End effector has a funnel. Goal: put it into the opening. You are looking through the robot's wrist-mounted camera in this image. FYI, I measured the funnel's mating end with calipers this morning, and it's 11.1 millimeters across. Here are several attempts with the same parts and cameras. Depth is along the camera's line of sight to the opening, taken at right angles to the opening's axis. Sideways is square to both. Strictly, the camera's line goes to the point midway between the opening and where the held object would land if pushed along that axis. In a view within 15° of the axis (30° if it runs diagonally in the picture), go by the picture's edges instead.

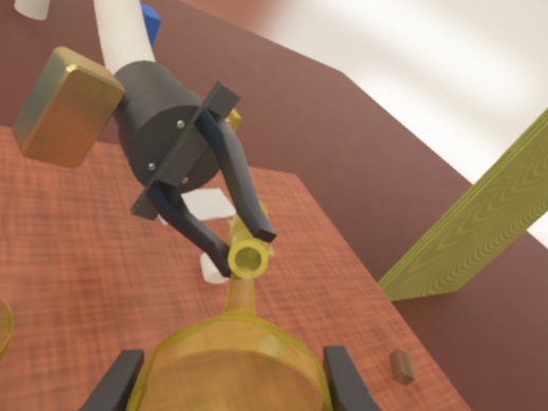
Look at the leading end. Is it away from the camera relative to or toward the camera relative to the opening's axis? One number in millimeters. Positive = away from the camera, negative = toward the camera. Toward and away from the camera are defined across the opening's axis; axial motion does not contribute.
-1
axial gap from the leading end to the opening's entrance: 25 mm

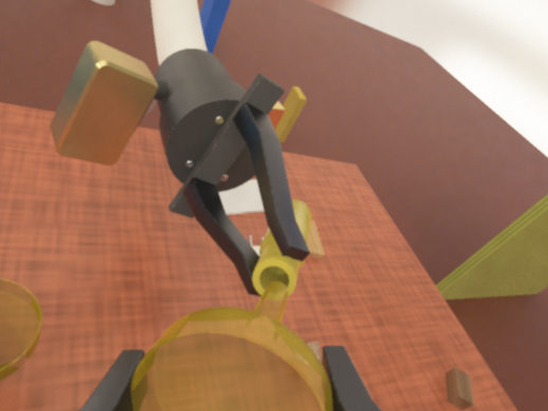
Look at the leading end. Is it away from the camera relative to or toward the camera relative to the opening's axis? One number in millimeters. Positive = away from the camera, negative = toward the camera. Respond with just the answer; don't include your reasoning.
1
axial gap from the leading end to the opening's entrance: 7 mm

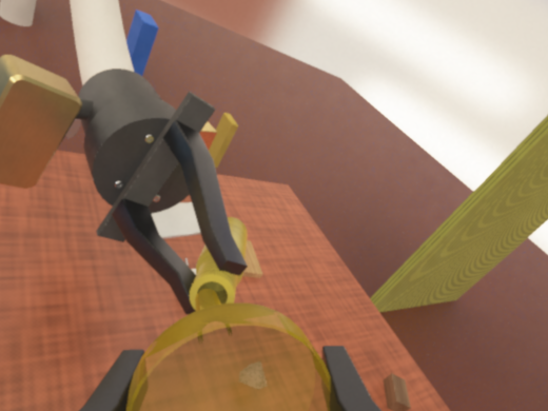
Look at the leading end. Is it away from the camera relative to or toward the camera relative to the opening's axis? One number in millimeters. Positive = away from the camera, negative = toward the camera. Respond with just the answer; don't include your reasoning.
1
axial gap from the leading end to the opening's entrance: 3 mm

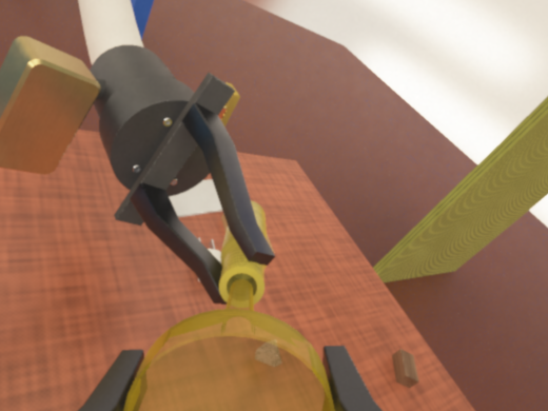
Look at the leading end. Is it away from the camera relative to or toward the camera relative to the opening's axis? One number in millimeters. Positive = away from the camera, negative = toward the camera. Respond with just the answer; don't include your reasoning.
0
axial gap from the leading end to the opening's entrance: 2 mm

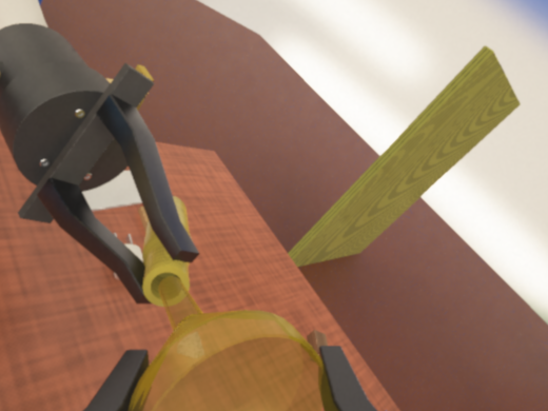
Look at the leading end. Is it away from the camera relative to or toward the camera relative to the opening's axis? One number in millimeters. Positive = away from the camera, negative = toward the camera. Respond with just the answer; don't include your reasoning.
-4
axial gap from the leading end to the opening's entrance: 8 mm

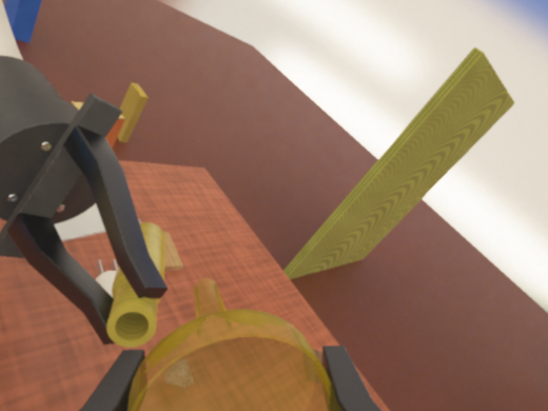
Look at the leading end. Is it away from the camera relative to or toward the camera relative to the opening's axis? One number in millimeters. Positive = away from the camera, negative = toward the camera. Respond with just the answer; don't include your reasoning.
-14
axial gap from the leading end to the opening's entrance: 0 mm

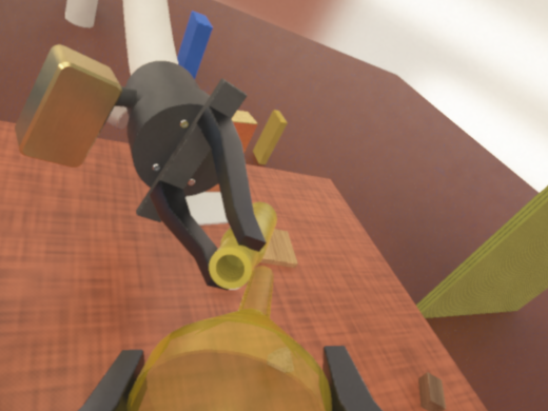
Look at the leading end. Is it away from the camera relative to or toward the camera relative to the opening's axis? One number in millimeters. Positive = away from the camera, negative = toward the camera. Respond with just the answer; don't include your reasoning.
-7
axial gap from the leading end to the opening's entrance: 10 mm

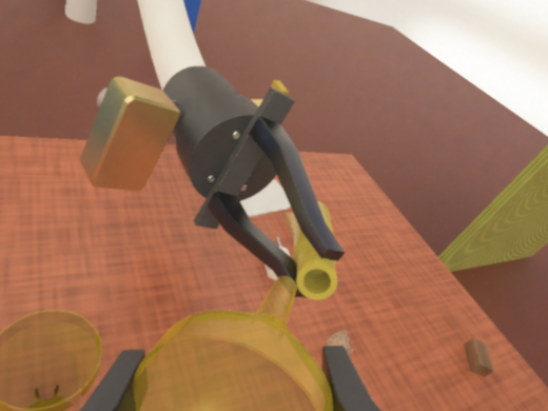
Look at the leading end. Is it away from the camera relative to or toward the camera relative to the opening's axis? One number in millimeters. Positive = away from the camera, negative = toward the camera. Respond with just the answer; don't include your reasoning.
-9
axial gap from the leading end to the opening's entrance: 23 mm
